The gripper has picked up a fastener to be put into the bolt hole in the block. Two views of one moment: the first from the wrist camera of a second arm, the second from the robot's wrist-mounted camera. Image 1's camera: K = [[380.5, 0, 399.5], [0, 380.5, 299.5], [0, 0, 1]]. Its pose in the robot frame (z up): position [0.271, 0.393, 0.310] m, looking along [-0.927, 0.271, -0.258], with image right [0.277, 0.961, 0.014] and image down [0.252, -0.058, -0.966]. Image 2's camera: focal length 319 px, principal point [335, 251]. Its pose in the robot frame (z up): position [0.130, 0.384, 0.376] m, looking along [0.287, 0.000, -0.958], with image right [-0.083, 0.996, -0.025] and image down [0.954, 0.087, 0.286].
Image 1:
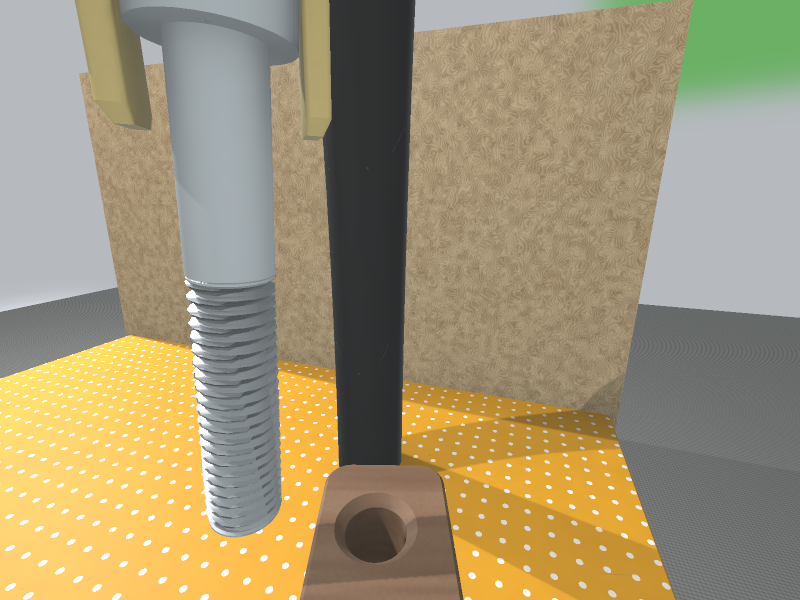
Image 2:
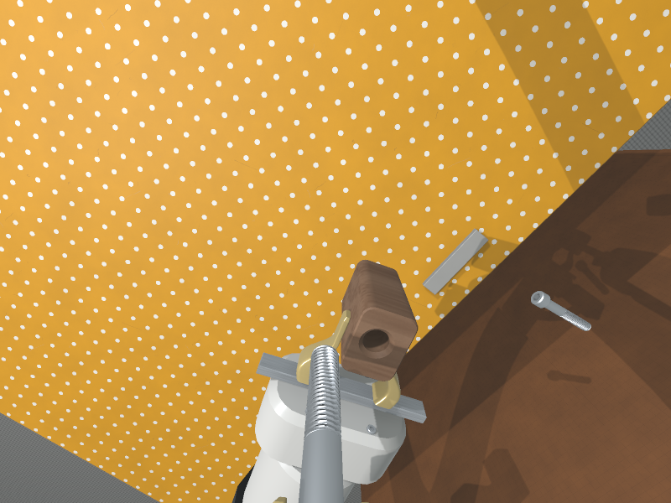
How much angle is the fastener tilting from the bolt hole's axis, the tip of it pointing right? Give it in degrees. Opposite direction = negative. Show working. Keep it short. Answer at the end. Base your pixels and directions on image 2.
Tip at [324, 355]
50 mm back along its center line: [321, 470]
If it were straight, that would be at [314, 470]
The difference has a component of 7.4 px right
At about 3.55 px/mm, that's 7.4 / 3.55 = 2.1 mm
Its tail end leans asin(2.1 / 50) = 2° that way, so its tip points left
=> -2
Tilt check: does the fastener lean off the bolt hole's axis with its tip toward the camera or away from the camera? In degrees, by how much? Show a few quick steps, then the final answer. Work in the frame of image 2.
If it were straight, the fastener would be seen about 38° from end-on
It's seen about 38° from end-on
Its tail end leans 38 - 38 = 0°
=> 0°
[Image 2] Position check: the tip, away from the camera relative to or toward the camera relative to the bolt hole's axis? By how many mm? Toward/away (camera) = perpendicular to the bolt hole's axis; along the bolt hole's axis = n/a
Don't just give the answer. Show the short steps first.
Image 2: tip at [324, 355], bolt hole at [376, 343]
Image 1: tip at [245, 509], bolt hole at [376, 525]
Let g be the gap along the axis, d the offset away from image 2's camera, and s the offset to the right in image 2
s ≈ -23.0 mm
In image 2 it looks 2.2 mm out along the axis: 0.59 g + 0.8 d + 0.1 s = 2.2
In image 1 it looks 2.7 mm out along the axis: 0.66 g - 0.7 d + 0.27 s = 2.7
Solving: g = 10.9 mm, d = -2.4 mm
=> Toward, 2.4 mm
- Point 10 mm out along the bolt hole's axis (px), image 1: [376, 485]
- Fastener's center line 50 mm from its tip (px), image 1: [228, 211]
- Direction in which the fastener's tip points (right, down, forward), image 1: [-0.07, 0.95, 0.29]
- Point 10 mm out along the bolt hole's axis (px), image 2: [378, 358]
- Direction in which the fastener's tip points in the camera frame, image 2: [-0.01, -0.34, 0.94]
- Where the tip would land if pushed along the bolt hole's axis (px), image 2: [326, 340]
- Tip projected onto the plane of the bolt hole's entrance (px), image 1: [251, 555]
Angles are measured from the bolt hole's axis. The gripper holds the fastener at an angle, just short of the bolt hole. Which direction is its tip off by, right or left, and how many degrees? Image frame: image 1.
Left, 2 degrees
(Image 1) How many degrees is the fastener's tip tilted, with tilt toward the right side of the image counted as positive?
-2°
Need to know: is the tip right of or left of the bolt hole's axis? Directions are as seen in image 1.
Left
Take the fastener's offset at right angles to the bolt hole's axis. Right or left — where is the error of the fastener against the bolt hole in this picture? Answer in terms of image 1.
Left
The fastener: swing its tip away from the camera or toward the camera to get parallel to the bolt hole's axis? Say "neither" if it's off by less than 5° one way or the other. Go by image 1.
neither
